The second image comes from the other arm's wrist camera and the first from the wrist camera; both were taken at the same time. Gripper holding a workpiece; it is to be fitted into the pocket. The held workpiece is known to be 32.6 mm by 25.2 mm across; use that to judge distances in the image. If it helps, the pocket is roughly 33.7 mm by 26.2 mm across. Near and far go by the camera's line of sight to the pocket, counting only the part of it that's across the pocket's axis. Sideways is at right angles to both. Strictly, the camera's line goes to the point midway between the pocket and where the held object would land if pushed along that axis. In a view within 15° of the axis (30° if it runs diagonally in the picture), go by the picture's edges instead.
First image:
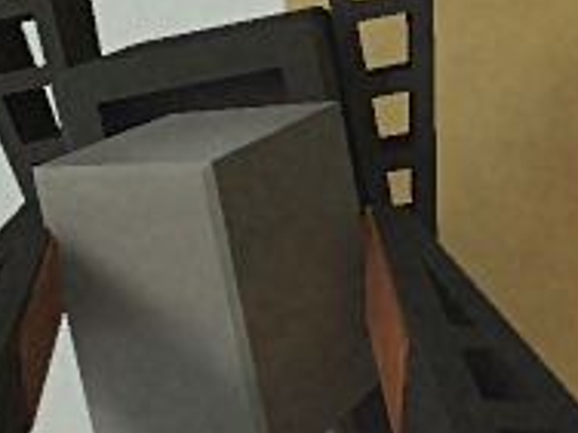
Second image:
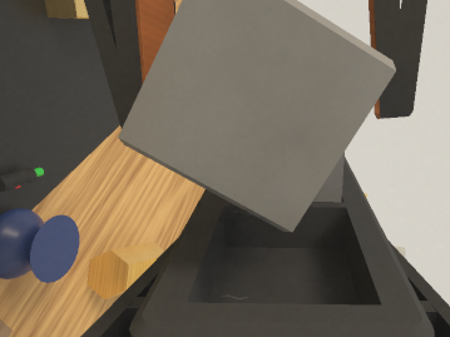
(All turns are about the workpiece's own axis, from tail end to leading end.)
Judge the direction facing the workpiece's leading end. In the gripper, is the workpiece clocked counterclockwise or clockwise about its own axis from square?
clockwise
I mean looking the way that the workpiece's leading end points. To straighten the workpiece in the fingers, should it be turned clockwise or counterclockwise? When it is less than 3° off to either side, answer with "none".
clockwise
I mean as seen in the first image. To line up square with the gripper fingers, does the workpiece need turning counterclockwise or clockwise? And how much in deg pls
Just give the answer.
15.1° clockwise
